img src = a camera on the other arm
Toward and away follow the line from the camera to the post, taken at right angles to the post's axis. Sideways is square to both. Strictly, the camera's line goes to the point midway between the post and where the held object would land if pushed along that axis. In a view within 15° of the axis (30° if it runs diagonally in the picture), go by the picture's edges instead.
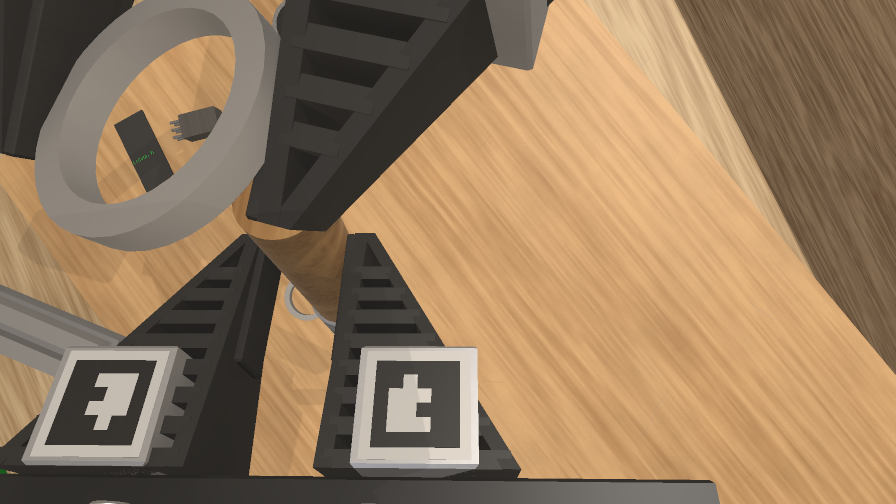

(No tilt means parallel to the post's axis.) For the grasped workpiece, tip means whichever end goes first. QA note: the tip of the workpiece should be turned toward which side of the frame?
Left
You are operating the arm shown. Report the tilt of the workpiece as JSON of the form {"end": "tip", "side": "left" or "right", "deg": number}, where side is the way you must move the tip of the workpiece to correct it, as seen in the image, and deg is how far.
{"end": "tip", "side": "left", "deg": 16}
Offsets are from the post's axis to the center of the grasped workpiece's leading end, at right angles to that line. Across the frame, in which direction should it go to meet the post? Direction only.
right
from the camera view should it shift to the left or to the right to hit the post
to the right
